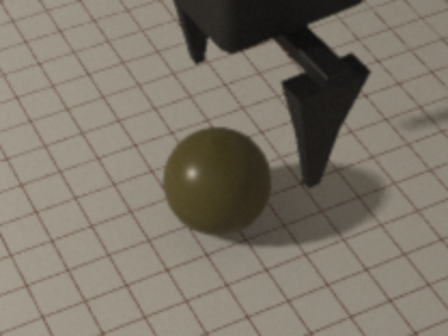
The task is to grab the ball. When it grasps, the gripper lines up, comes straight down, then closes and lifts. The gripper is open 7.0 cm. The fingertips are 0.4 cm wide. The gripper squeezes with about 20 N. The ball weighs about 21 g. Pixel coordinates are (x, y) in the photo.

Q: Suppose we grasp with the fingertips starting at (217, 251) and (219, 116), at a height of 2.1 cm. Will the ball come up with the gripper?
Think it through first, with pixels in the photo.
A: Way in: clear.
The fingers overlap it by 1.9 cm from their tips.
Width at the pads: 4.0 cm
Once gripped, the pads press on it about 10° from head-on.
Weight: about 21 g
Center of mass: (217, 181), 0.0 cm horizontally from the middle of where it's gripped
The pads can hold that.
Answer: Yes
